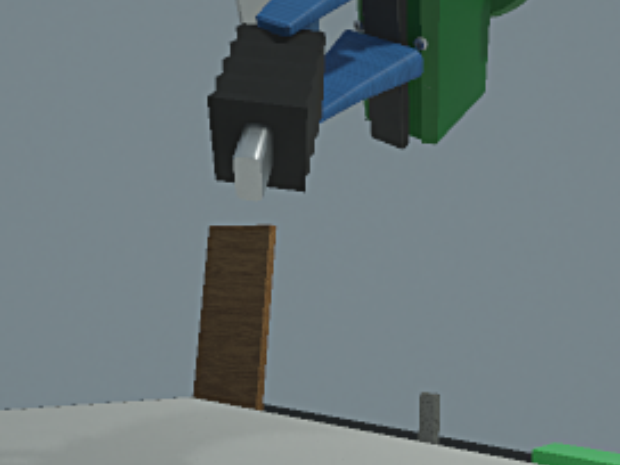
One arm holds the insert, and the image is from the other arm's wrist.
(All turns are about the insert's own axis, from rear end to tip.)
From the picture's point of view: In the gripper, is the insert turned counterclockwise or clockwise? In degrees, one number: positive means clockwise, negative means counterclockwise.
8

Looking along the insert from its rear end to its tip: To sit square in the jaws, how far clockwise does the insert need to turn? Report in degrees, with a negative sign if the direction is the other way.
8

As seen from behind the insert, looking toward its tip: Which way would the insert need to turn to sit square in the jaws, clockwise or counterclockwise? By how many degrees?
clockwise, 8°
